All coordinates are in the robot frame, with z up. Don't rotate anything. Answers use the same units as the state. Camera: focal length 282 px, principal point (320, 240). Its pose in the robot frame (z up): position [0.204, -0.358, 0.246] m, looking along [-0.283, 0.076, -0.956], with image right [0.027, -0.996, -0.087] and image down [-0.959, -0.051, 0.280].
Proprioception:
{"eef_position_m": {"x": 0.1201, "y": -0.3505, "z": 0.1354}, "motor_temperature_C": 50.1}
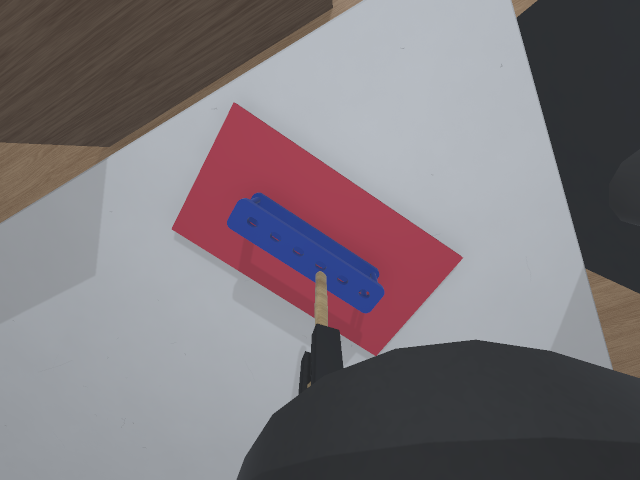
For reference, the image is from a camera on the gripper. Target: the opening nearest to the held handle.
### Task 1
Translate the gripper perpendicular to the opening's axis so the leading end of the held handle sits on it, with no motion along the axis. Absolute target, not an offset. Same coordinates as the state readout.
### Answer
{"x": 0.1224, "y": -0.3494, "z": 0.1354}
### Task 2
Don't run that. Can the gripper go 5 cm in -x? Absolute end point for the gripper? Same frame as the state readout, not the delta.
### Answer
{"x": 0.0701, "y": -0.3505, "z": 0.1354}
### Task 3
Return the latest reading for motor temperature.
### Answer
50.1 C
